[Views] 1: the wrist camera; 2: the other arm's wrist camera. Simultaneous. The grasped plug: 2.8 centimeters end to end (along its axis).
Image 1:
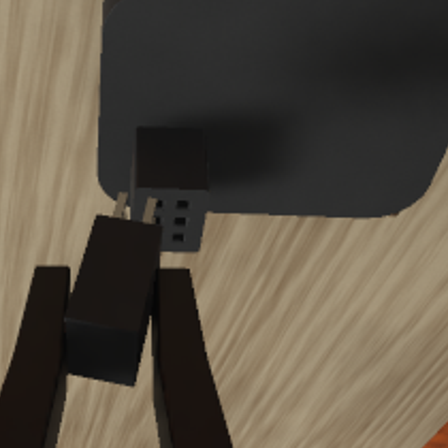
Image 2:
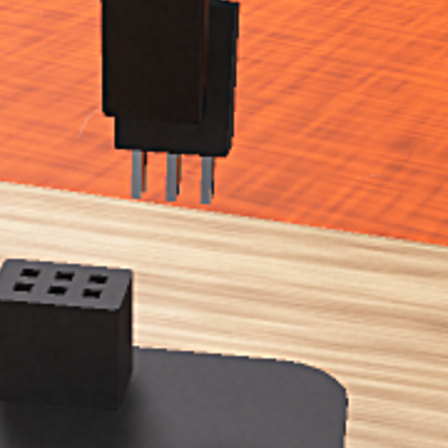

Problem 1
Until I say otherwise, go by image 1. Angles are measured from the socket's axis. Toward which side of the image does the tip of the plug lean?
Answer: Right
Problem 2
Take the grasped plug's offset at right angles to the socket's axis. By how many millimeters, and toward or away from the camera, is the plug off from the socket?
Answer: 16.1 mm toward the camera.
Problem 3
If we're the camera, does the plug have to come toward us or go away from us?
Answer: away from us
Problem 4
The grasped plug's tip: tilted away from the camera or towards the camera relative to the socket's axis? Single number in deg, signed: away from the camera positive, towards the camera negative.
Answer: +1
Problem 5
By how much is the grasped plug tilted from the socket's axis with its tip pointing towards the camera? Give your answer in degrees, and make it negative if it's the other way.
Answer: -1
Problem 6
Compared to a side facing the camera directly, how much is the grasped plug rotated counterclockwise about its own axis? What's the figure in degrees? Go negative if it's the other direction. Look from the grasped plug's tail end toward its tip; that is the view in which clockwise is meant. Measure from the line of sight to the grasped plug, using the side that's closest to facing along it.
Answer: +7
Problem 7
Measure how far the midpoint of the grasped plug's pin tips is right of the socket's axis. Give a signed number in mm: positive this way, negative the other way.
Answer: -5.8
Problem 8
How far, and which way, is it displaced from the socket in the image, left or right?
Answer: 5.8 mm left
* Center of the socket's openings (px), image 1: (168, 221)
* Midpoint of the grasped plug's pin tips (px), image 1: (136, 217)
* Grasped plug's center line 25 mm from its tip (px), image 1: (105, 337)
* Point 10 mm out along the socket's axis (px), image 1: (169, 262)
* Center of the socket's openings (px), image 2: (60, 283)
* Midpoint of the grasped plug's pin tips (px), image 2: (172, 197)
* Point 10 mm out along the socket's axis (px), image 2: (59, 220)
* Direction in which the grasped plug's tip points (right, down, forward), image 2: [-0.08, 0.93, 0.37]
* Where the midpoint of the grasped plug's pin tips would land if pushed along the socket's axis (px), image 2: (171, 273)
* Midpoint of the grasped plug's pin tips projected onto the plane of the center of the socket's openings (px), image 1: (136, 166)
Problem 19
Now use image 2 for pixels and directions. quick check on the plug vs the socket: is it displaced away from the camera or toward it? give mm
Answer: away from the camera, 4.5 mm
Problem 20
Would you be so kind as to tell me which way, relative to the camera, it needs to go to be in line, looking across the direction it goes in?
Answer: Toward the camera
